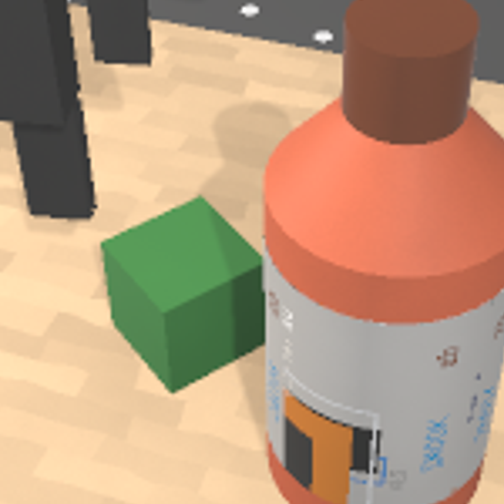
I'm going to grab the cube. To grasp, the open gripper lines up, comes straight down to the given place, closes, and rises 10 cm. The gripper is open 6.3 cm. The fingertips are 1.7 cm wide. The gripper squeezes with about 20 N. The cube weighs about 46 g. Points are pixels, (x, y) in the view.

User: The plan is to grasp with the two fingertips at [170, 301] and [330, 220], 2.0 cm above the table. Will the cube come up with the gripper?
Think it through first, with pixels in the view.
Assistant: Way in: a finger hits the cube at [178, 280].
Answer: No
